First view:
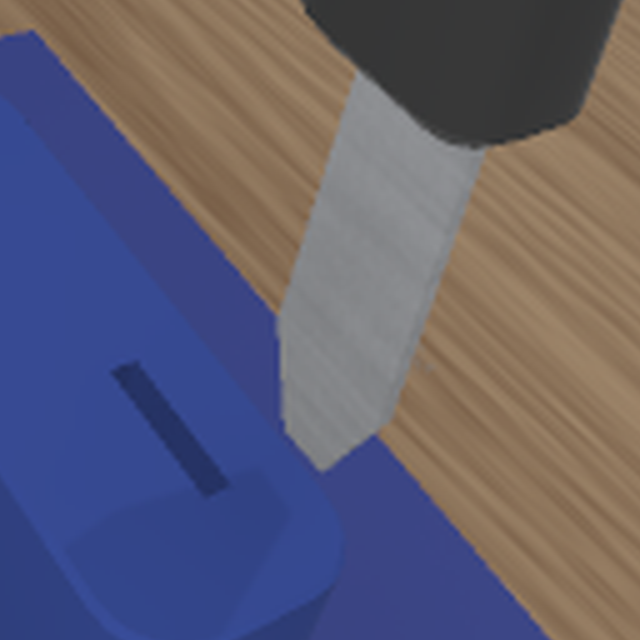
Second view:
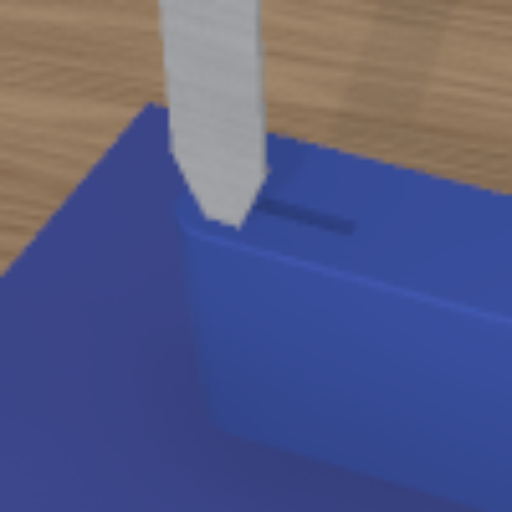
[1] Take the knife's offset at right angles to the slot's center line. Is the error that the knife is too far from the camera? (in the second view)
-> No
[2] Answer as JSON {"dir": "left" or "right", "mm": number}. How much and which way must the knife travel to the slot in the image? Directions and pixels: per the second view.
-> {"dir": "right", "mm": 10.1}
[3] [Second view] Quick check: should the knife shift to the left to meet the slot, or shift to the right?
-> It should shift to the right.
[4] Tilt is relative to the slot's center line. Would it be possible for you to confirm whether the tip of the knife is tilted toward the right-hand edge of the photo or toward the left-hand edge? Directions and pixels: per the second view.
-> It is tilted toward the left-hand edge.
